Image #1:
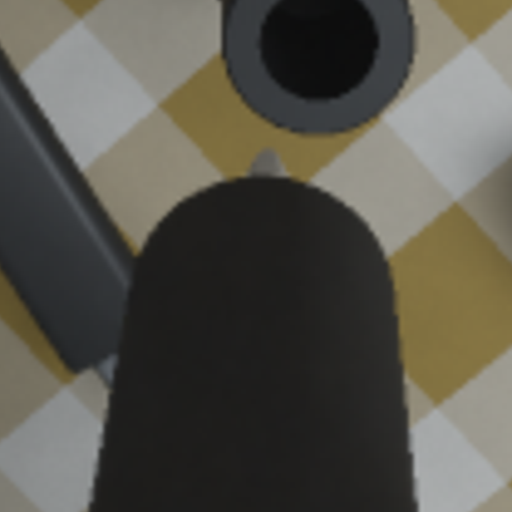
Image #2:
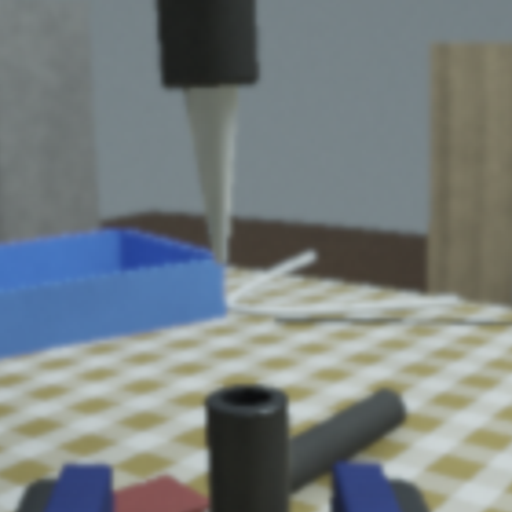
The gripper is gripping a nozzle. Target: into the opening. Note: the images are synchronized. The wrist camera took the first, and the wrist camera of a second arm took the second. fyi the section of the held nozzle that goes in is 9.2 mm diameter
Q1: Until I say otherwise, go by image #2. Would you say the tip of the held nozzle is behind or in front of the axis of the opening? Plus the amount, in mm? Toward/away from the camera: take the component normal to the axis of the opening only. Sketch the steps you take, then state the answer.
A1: Image #2: tip at [220, 263], opening at [246, 397]
Image #1: tip at [267, 161], opening at [318, 42]
Let g be the gap along the axis, d the offset away from image #2's camera, and s the offset to the right in image #2
s ≈ -3.9 mm
In image #2 it looks 22.9 mm out along the axis: 0.94 g + 0.34 d = 22.9
In image #1 it looks 7.9 mm out along the axis: 0.24 g - 0.93 d + 0.27 s = 7.9
Solving: g = 25.5 mm, d = -3.1 mm
=> 3.1 mm in front
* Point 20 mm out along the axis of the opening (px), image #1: [326, 106]
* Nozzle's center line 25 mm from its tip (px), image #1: [263, 272]
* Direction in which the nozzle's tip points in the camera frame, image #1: [0.02, -0.37, 0.93]
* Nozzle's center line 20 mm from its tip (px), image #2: [213, 147]
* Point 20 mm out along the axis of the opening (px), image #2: [243, 290]
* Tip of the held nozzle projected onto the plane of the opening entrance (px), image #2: [225, 403]
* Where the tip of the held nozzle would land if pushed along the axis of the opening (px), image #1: [264, 73]
